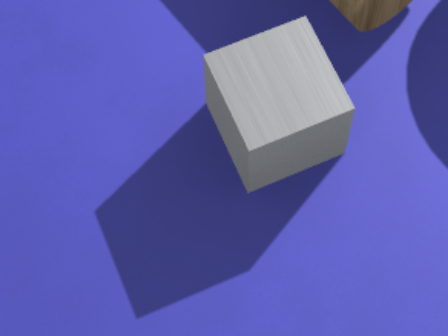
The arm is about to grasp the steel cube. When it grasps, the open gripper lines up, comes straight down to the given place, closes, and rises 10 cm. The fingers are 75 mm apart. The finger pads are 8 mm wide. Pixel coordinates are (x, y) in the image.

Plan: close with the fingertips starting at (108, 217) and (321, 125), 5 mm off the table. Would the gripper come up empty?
Yes
